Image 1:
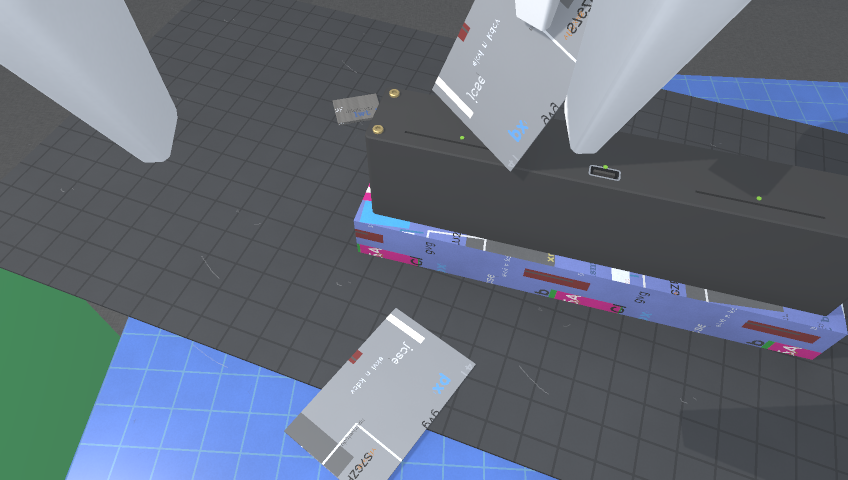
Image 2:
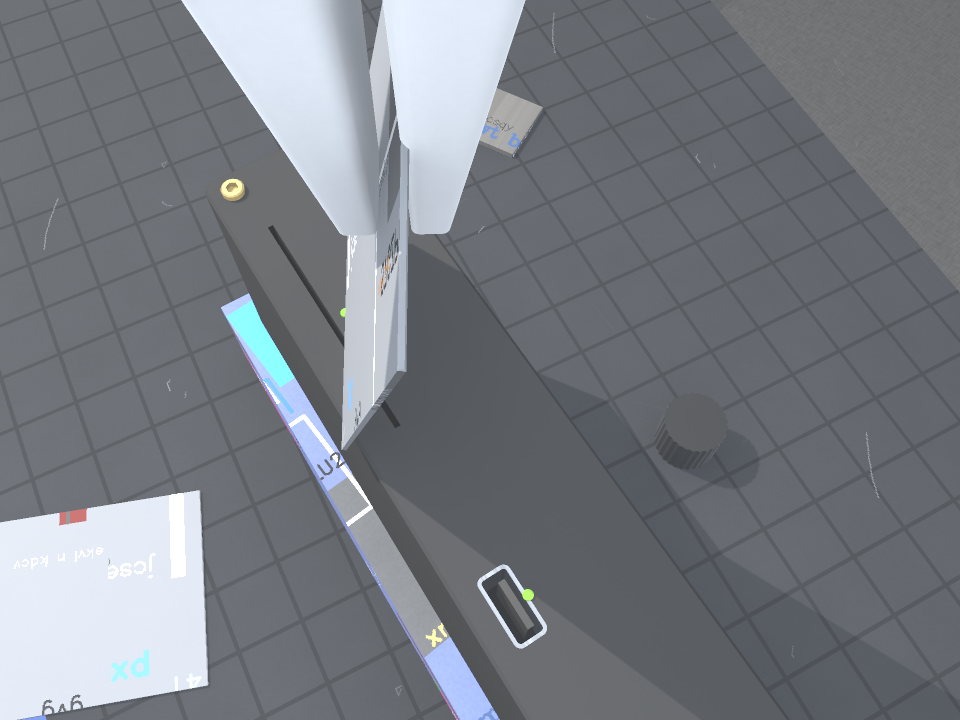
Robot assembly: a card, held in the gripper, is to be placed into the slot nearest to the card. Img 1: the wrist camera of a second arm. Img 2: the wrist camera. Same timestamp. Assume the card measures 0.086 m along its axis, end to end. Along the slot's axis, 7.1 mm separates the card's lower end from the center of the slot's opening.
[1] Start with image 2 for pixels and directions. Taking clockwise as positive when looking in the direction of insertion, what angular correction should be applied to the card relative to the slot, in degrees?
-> -31°
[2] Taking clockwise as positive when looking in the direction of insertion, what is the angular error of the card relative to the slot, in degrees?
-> 31°
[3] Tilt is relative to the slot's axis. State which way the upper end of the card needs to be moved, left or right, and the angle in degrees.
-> Left, 7 degrees
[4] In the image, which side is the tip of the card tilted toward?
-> Left
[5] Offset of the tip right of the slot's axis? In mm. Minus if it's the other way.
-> 4
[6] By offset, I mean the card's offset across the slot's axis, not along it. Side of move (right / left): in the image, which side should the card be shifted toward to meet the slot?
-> Left
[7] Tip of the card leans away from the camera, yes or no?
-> Yes
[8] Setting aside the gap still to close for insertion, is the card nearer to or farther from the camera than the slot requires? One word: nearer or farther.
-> nearer
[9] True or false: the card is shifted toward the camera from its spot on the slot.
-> True
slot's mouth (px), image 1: (460, 143)
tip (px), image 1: (470, 129)
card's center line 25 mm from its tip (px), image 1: (494, 91)
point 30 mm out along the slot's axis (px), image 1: (465, 93)
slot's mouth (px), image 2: (330, 321)
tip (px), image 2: (347, 311)
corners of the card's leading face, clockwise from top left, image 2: (348, 187), (353, 187), (346, 443), (341, 442)
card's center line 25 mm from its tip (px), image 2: (357, 276)
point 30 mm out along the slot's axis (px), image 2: (306, 238)
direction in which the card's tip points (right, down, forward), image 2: [-0.21, 0.19, 0.96]
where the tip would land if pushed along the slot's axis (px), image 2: (351, 328)
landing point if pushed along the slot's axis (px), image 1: (469, 140)
